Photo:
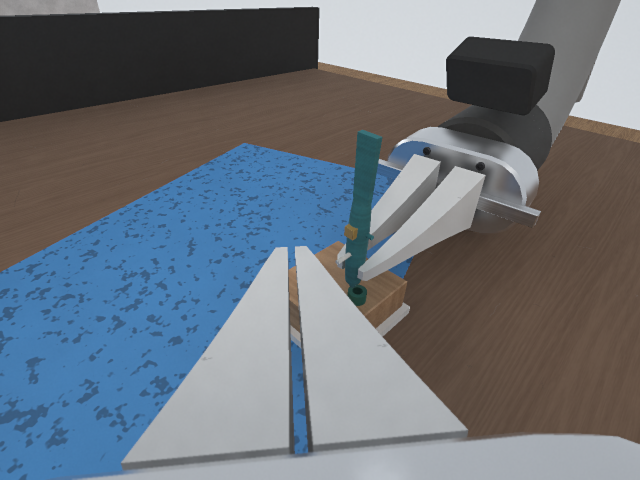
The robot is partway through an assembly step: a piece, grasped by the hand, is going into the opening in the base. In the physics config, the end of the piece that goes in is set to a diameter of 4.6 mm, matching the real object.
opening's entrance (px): (357, 290)
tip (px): (352, 286)
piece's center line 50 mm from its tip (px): (362, 201)
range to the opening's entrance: 18.7 cm
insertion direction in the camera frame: [-0.03, 0.81, 0.58]
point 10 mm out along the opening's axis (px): (359, 275)
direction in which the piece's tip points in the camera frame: [-0.03, 0.79, 0.61]
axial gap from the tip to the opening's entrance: 2.7 mm
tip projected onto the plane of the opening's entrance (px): (351, 290)
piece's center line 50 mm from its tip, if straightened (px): (361, 199)
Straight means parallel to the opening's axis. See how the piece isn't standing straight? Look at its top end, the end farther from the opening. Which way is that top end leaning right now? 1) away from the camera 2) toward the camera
2
